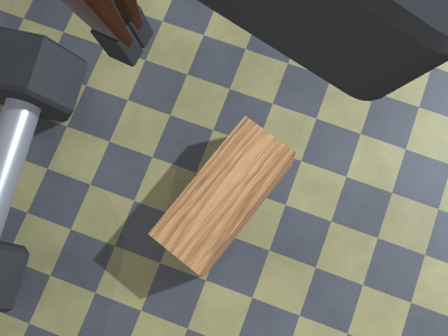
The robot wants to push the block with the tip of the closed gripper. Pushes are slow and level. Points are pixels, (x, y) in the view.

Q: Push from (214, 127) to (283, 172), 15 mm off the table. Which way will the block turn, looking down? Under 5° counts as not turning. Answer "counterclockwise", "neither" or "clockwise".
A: clockwise
